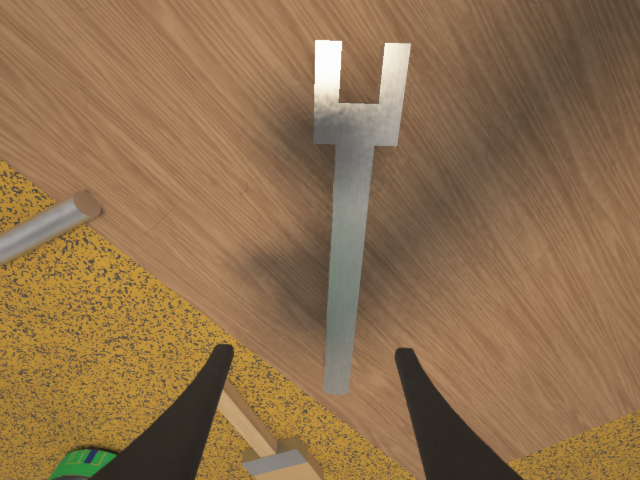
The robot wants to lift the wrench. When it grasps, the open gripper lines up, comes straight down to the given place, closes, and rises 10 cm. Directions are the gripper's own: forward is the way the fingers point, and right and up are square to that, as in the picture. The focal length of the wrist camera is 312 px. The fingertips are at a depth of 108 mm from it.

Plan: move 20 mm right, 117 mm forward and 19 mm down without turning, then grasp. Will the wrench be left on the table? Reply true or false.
false
